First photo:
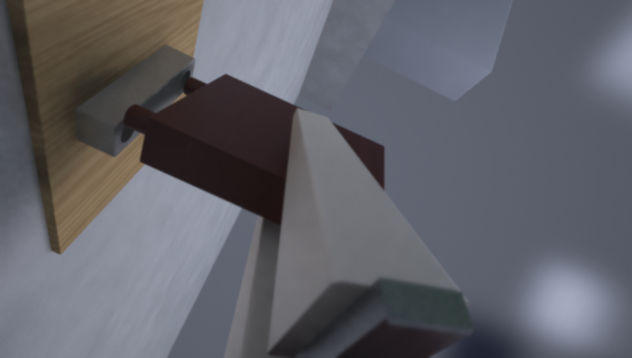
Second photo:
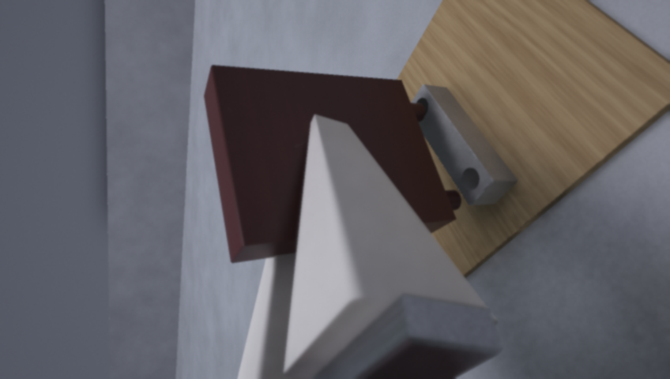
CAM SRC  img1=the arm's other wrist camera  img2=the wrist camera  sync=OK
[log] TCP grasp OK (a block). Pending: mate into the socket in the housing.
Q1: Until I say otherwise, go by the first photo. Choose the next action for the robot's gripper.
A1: Tilt the block's tail end 2 degrees away from the viewer, pivoting on its tip. Turn it 14 degrees anticlockwise, as seen from its tail end. Shift the block 1.9 mm toward the bottom of the picture and 4.8 mm away from the viewer. Then slide it straight in.
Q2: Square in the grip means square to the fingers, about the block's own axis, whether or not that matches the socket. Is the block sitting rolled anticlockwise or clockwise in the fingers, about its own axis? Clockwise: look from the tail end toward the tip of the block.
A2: clockwise
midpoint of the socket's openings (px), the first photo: [159, 103]
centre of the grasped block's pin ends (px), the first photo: [162, 98]
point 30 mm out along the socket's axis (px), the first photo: [240, 141]
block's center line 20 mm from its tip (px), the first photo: [218, 123]
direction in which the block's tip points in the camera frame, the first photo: [-0.91, -0.41, -0.02]
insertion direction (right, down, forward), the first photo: [-0.90, -0.43, -0.06]
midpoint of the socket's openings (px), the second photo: [444, 140]
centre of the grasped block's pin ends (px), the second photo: [436, 154]
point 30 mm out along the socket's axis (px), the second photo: [374, 137]
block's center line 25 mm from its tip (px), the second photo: [378, 155]
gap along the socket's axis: 1.7 mm
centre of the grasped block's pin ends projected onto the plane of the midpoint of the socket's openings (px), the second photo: [440, 154]
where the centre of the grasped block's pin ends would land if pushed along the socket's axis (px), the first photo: [157, 95]
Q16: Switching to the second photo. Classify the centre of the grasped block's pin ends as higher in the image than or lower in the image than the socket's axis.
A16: lower
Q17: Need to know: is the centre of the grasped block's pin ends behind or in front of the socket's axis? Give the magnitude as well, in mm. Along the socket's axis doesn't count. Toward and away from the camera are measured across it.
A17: behind, 1.5 mm
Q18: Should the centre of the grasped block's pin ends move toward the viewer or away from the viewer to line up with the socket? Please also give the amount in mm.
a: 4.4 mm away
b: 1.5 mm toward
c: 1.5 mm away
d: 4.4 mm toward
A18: b
